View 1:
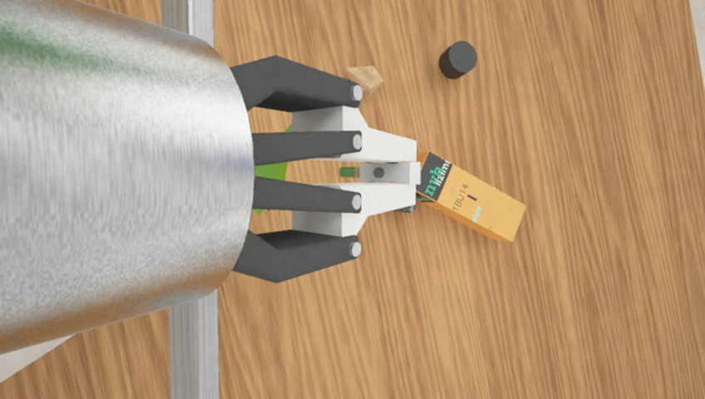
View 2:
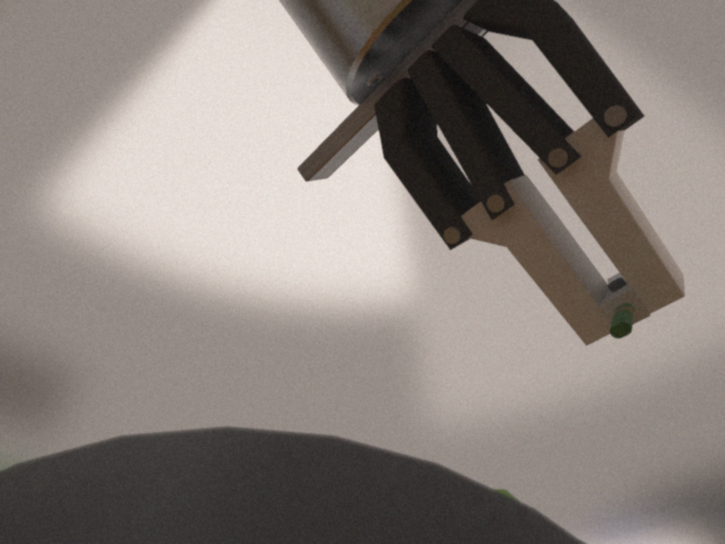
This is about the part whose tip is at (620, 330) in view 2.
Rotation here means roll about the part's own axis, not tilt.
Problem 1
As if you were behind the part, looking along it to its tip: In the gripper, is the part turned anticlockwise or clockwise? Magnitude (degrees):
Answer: 0.5° anticlockwise
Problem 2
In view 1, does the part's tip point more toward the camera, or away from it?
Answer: Away
